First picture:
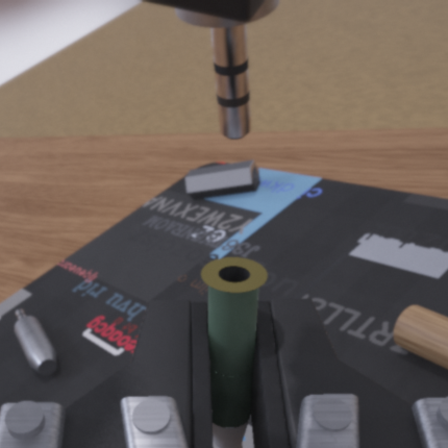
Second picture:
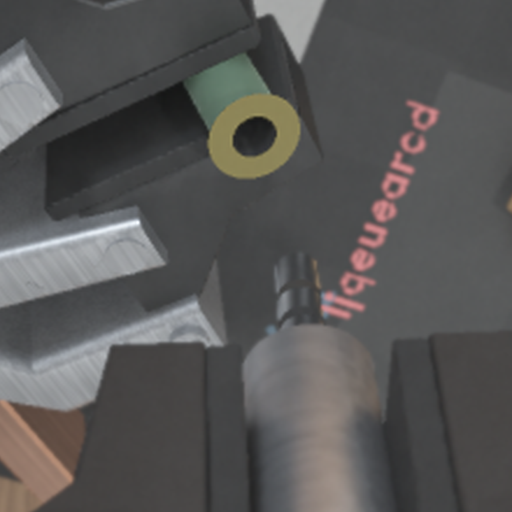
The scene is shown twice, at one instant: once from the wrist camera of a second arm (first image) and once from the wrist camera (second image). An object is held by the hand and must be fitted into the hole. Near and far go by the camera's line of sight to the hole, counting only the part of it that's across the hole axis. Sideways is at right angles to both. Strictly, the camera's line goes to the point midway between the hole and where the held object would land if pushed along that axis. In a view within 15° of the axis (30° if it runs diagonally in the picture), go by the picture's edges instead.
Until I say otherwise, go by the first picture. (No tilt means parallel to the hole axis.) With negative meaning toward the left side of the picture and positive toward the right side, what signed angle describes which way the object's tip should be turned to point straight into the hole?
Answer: -5.1°

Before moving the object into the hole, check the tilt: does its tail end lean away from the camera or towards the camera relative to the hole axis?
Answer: towards

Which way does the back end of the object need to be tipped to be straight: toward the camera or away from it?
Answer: The back end needs to be tipped away from the camera.

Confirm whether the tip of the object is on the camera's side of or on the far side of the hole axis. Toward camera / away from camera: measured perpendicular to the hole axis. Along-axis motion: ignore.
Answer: camera's side

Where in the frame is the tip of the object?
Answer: (235, 133)

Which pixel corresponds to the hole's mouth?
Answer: (234, 274)

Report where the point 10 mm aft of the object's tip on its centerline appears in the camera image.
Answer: (229, 45)

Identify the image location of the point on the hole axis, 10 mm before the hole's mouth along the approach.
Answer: (236, 205)

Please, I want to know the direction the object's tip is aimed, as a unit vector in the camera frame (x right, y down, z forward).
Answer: [0.12, 0.66, 0.74]

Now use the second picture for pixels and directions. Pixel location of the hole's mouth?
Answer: (254, 136)

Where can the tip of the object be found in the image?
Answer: (295, 266)

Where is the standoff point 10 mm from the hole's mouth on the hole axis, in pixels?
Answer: (287, 193)

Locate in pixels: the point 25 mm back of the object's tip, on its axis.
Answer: (318, 482)

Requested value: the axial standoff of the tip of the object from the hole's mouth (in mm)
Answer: 20.0 mm

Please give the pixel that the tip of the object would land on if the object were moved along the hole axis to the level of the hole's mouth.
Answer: (228, 145)

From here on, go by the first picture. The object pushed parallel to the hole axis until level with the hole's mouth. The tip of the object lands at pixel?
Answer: (230, 284)

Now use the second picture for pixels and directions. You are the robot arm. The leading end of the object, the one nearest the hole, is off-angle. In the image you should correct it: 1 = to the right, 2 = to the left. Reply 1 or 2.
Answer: 2

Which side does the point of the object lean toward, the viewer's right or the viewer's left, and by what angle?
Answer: The viewer's right, 13.0°
